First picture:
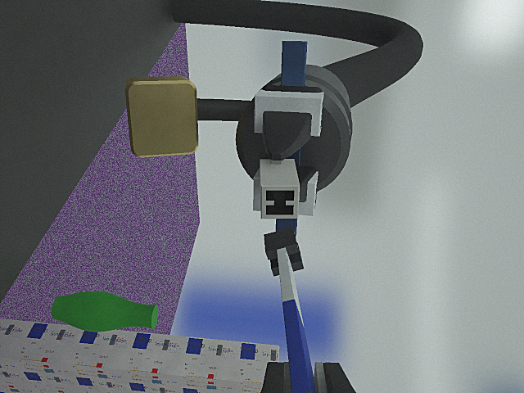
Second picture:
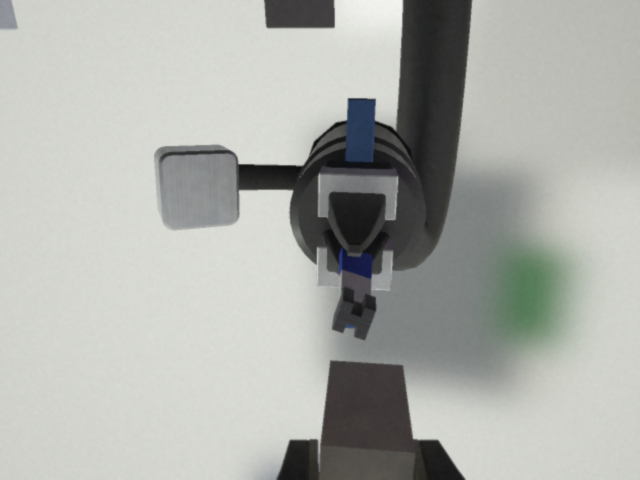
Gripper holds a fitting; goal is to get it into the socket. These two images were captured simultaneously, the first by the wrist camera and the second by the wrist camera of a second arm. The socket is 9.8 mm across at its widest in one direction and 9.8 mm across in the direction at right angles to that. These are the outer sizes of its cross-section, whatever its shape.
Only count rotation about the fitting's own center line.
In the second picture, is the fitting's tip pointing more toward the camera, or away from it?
Toward
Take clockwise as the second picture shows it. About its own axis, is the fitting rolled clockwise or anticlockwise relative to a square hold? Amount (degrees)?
Clockwise, 16°
